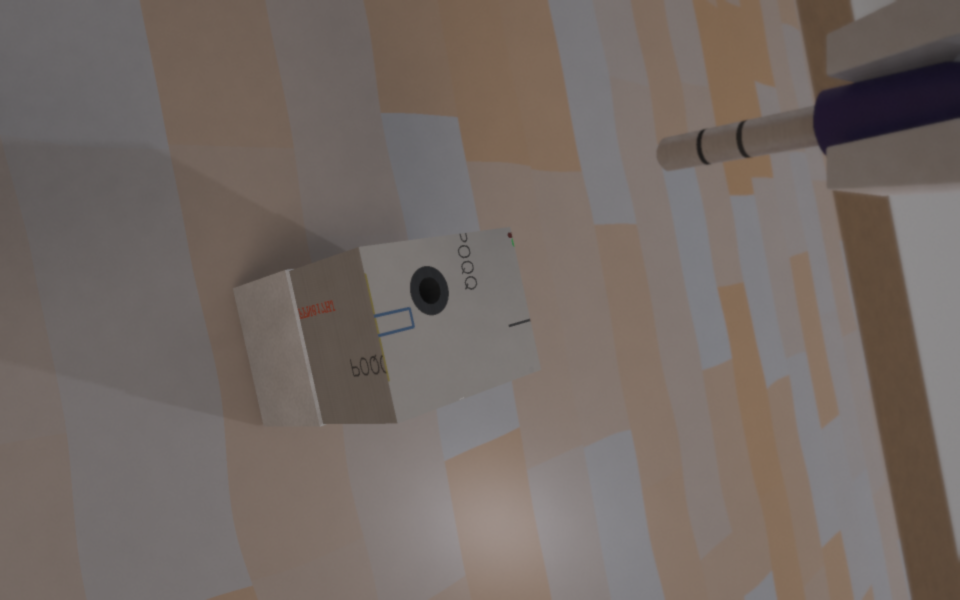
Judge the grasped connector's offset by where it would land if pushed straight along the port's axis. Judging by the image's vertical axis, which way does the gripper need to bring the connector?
Down
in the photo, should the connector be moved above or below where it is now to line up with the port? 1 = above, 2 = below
2
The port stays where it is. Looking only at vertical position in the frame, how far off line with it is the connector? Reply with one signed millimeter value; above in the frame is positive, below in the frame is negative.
+14.2 mm
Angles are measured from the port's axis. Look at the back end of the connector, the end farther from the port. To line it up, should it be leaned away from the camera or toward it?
Away
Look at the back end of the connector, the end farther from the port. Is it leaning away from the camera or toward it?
Toward it
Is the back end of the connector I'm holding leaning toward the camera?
Yes.
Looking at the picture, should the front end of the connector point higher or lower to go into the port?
lower
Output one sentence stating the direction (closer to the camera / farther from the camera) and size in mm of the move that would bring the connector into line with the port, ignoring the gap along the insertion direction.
Move it 12.8 mm closer to the camera.
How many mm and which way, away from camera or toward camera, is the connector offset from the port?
12.8 mm away from the camera.
